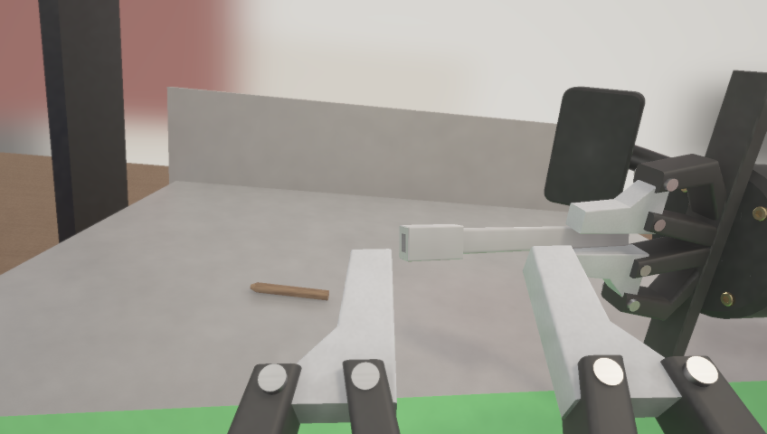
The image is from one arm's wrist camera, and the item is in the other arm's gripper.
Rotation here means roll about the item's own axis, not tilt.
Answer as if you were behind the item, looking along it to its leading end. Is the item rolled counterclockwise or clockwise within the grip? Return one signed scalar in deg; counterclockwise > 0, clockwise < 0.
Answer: -17

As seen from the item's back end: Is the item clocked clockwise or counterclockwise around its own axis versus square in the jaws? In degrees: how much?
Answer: Clockwise, 17 deg

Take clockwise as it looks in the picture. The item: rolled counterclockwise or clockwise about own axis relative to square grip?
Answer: Counterclockwise

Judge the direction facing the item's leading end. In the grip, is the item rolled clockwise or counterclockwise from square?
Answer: Counterclockwise
